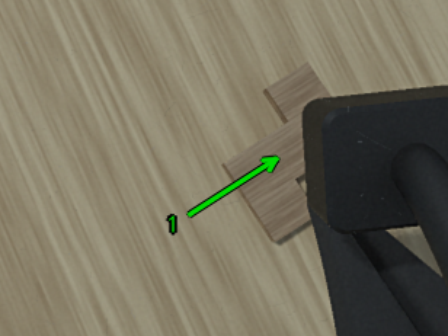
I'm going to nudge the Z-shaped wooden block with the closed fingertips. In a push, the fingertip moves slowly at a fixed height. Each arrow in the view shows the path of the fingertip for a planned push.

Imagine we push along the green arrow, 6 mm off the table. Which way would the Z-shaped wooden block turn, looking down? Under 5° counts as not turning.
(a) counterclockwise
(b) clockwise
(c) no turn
c
